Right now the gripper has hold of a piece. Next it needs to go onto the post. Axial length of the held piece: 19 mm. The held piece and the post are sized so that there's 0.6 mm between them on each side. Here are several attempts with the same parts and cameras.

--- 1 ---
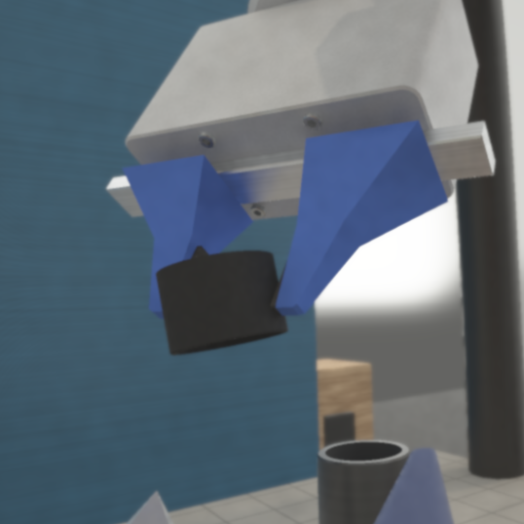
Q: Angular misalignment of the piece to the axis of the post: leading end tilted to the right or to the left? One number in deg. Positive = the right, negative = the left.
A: 10
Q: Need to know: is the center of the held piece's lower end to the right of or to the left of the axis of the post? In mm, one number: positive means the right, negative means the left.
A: -32
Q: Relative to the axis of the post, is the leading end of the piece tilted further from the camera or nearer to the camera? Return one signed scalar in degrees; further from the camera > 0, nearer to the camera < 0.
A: -6
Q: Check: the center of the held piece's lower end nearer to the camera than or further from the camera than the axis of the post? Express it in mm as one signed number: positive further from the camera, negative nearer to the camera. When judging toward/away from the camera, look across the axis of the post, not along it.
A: -5
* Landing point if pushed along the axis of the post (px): [234, 465]

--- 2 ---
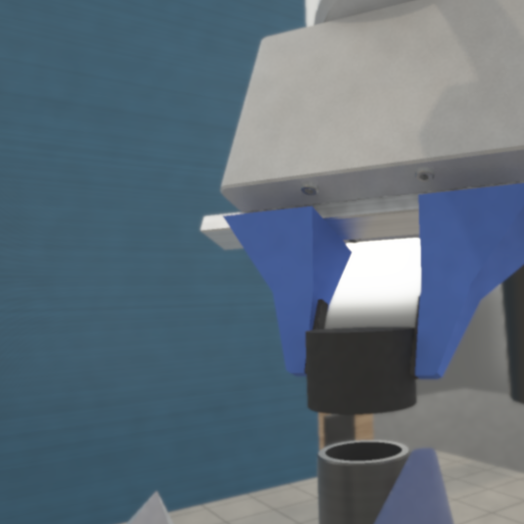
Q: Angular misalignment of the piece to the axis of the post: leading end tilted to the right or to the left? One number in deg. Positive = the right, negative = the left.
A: 0
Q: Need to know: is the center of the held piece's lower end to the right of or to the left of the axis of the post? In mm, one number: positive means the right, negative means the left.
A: 0
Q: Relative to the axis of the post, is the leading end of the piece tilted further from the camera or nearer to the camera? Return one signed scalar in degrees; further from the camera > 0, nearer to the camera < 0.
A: 0
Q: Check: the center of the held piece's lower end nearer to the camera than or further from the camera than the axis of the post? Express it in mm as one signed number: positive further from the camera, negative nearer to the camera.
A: 0
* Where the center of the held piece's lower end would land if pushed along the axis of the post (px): [363, 450]

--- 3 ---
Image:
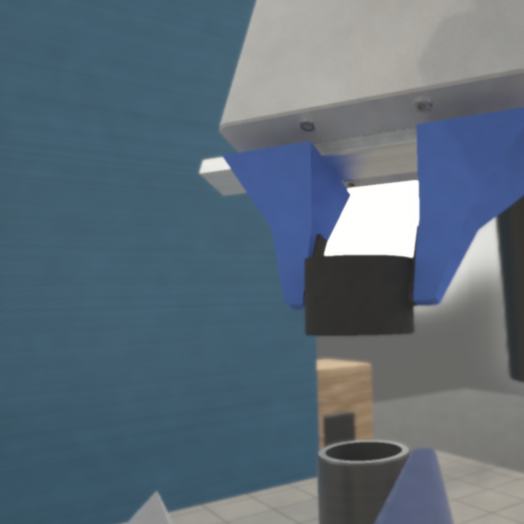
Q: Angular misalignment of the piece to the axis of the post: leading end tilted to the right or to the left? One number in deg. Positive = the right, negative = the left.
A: -1
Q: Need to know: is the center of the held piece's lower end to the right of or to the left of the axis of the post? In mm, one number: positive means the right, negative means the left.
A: 0
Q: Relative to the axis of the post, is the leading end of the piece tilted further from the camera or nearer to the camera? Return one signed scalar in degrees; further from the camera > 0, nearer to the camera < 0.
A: -1
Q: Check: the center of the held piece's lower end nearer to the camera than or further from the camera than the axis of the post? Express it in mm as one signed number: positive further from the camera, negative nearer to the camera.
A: 0
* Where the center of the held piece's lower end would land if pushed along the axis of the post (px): [363, 450]

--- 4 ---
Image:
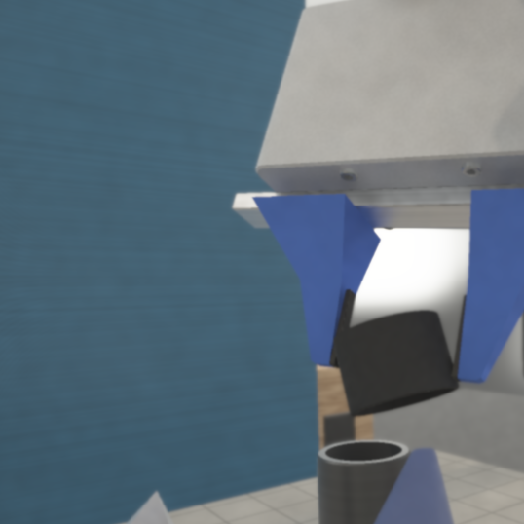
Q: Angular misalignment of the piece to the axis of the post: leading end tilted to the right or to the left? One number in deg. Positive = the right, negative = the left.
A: 12
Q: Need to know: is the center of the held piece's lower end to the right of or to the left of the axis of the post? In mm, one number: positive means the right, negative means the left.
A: 11
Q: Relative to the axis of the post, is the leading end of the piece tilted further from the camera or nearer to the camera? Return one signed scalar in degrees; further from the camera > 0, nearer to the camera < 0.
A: -15
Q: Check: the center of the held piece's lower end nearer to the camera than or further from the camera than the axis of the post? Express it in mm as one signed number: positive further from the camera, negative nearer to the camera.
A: -5
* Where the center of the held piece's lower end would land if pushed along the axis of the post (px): [407, 454]

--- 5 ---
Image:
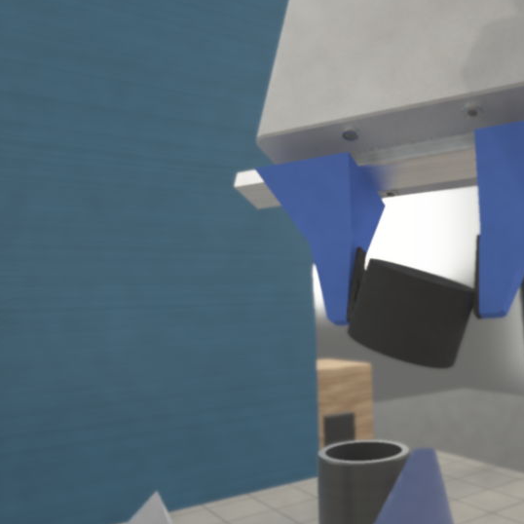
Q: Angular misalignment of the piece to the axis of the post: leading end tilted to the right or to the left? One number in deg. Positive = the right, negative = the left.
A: -19
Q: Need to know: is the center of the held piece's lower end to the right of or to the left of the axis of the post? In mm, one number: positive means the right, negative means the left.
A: 10
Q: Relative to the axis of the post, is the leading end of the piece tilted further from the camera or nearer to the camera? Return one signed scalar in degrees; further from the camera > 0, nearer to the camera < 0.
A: 9
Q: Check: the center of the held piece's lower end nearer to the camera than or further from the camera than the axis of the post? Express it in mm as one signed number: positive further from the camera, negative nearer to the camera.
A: -4
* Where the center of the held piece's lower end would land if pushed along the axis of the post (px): [403, 453]

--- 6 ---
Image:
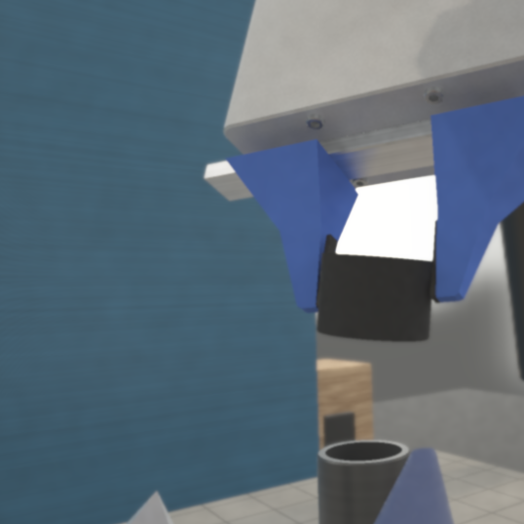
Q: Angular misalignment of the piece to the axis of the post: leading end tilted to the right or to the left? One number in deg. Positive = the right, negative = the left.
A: -6
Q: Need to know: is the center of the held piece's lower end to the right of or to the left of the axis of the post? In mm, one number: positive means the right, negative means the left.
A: 3
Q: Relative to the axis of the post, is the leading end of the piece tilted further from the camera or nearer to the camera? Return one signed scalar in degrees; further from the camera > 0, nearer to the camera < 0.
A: 3
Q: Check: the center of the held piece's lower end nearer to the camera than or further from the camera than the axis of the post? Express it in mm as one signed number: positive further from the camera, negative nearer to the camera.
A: -5
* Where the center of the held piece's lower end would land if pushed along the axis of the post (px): [376, 455]

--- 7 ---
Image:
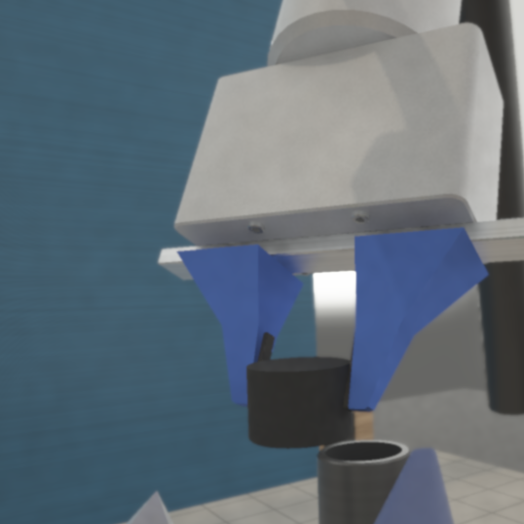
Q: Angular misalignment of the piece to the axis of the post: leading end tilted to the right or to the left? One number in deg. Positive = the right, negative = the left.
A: 0
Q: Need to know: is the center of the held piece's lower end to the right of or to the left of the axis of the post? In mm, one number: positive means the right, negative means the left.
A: -16
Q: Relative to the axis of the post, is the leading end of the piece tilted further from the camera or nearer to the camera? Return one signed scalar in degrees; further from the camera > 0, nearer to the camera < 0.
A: 2
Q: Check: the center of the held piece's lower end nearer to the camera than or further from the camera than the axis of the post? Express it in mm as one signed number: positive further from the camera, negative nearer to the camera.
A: 11
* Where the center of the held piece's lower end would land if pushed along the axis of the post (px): [301, 444]

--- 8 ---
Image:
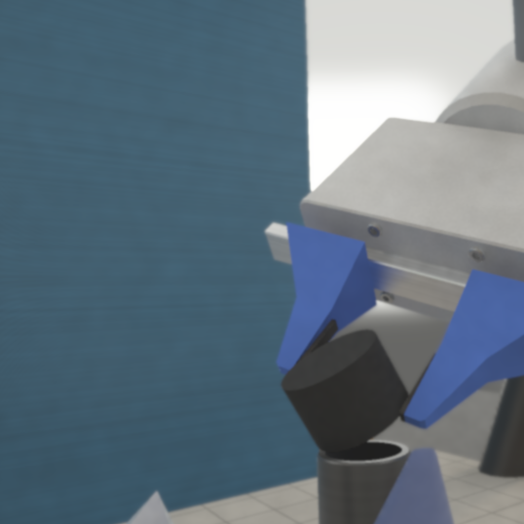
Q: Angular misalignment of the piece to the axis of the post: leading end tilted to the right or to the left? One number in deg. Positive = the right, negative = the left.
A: 26
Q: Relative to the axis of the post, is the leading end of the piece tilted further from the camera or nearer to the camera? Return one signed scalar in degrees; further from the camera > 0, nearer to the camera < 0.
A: 15
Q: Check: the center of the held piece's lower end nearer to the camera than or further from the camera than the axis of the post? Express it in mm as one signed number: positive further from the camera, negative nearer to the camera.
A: 7
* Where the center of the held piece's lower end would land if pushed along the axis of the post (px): [363, 444]
